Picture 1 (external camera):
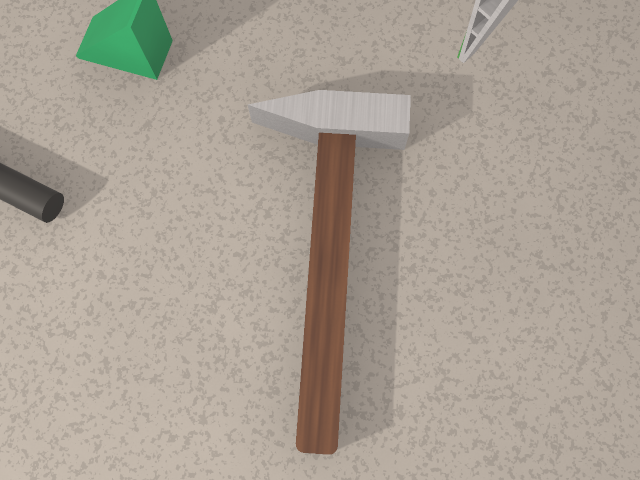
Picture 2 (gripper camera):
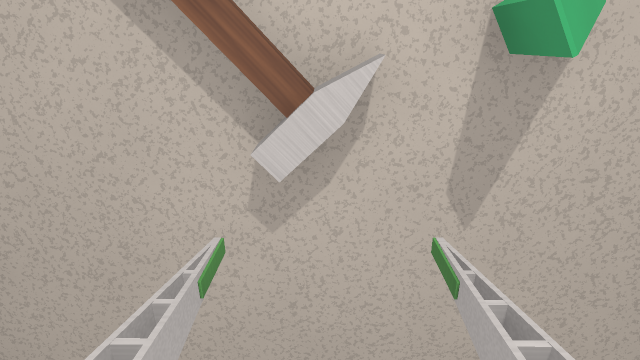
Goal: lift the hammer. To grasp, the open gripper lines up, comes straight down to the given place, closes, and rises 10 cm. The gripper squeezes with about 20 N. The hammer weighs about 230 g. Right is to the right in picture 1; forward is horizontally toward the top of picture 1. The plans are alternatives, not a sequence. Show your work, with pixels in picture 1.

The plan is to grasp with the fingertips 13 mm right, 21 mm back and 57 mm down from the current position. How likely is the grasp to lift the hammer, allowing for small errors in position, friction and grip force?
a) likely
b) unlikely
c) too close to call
Open fingertips: (354, 46) and (468, 152)
Their height above the table: 14 mm
Way in: clear.
The fingers overlap it by 6 mm from their tips.
They meet a corner or a slope.
That's too steep for friction to hold.
Answer: b

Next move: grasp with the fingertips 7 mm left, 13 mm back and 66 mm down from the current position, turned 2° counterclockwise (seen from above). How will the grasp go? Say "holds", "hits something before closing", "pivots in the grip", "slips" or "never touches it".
Open fingertips: (313, 43) and (425, 142)
Their height above the table: 6 mm
Way in: clear.
The fingers overlap it by 15 mm from their tips.
They meet a corner or a slope.
That's too steep for friction to hold.
Answer: slips
